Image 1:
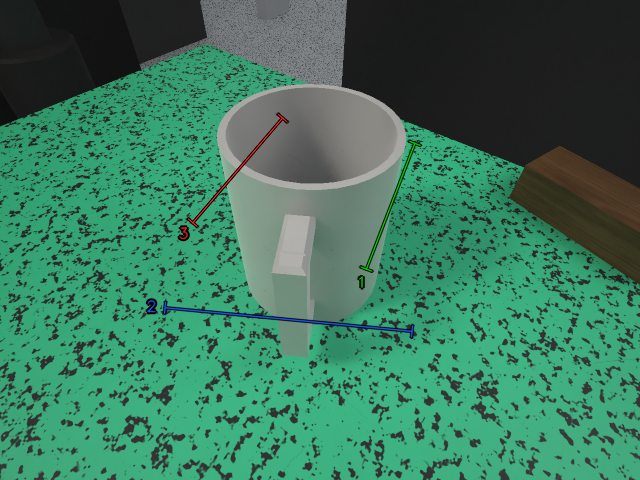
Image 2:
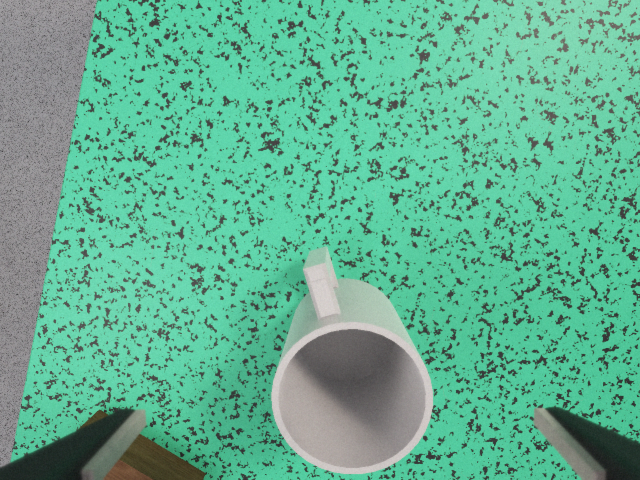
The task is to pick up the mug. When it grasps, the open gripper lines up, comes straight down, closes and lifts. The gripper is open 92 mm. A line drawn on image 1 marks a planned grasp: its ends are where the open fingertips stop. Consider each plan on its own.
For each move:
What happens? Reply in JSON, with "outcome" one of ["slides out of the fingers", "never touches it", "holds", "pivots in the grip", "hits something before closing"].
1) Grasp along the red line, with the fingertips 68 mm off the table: {"outcome": "slides out of the fingers"}
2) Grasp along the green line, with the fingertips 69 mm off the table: {"outcome": "slides out of the fingers"}
